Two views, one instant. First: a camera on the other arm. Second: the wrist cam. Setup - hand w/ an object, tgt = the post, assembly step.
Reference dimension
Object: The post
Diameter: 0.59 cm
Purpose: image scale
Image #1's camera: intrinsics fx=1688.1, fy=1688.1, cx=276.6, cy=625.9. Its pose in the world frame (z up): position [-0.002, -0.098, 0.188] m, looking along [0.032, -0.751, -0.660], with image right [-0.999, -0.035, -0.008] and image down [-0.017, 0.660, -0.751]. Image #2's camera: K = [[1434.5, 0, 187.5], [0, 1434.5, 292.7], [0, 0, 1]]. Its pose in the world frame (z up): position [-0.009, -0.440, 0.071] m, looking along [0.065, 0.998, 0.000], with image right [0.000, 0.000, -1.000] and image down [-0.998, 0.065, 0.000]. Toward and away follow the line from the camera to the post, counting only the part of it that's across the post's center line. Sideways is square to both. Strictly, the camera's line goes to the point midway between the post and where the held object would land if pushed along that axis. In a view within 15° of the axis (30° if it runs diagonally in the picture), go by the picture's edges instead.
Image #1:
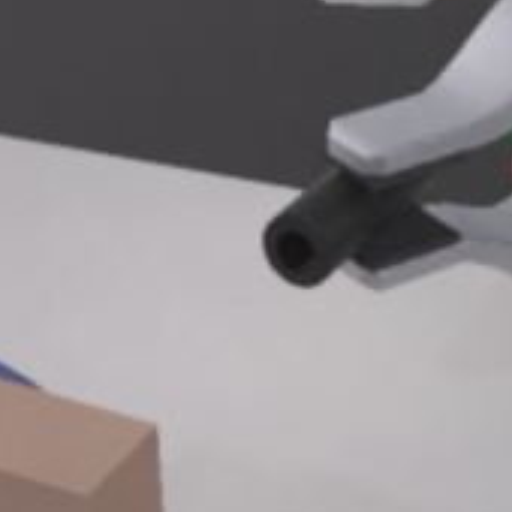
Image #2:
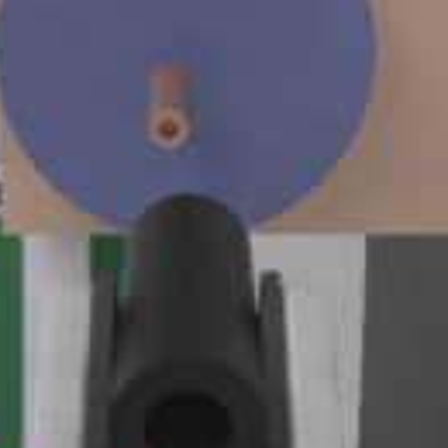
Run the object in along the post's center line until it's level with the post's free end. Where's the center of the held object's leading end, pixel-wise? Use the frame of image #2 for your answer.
[188, 112]
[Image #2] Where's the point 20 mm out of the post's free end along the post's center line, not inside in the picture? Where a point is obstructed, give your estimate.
[166, 173]
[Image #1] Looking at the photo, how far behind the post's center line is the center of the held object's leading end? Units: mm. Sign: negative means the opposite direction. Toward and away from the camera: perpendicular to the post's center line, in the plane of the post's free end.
3
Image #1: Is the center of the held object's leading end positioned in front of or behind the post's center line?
Behind
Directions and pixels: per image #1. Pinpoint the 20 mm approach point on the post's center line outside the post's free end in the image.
[196, 351]
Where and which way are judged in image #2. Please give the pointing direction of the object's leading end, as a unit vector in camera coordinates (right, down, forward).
[0.00, -0.41, 0.91]
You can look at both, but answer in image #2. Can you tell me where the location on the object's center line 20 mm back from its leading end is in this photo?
[187, 348]
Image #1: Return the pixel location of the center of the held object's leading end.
[295, 252]
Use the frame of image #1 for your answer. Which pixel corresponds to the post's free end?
[114, 433]
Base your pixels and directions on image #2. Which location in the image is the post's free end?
[168, 128]
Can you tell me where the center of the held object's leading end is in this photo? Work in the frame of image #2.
[188, 251]
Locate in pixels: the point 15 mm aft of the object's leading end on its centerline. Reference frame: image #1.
[346, 207]
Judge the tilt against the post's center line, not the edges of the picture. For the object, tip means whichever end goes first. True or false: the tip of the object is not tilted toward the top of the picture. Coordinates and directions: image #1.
False
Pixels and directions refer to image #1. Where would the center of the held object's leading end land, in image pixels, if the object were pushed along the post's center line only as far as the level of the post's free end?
[100, 446]
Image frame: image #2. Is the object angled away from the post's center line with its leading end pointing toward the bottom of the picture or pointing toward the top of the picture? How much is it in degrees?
3.0° up
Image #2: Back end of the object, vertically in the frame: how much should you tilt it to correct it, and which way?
3.0°, up
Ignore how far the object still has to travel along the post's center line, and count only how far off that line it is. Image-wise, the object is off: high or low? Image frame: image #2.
High
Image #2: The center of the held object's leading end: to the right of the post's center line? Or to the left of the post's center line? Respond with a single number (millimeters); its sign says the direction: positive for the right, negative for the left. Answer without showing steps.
2
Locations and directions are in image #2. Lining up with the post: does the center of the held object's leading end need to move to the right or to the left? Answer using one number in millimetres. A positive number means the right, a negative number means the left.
-2
